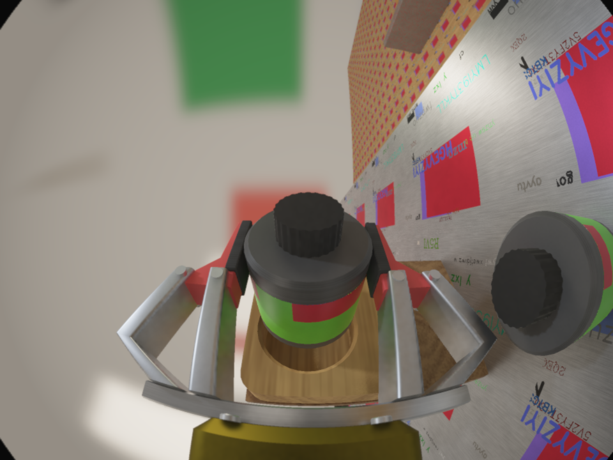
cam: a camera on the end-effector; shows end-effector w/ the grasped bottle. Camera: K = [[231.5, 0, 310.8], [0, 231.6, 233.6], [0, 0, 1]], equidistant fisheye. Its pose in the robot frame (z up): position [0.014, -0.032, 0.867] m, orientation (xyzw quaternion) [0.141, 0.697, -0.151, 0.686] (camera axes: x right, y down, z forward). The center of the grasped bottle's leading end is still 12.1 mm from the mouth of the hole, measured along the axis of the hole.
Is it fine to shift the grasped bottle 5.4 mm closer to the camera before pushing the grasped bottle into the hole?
Yes. It's already straight, so go ahead.
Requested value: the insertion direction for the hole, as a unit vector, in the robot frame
[0.89, 0.46, 0.00]
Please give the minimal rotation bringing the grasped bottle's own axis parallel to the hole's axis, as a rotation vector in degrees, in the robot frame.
[0, 0, 0]
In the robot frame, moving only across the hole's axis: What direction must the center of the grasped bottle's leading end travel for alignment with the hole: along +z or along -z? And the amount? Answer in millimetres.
0.4 mm -z
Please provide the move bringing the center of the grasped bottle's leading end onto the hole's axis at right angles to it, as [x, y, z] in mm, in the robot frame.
[-2.5, 4.8, -0.4]
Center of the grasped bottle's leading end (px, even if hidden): (307, 307)
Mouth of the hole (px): (307, 326)
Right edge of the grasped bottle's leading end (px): (349, 307)
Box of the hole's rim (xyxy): [260, 289, 354, 370]
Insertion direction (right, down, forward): [-0.02, 0.78, 0.63]
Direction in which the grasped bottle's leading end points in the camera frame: [-0.02, 0.78, 0.63]
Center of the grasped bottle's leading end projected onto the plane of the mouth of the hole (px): (307, 318)
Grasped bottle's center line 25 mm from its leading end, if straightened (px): (307, 278)
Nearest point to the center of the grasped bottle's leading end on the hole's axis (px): (308, 315)
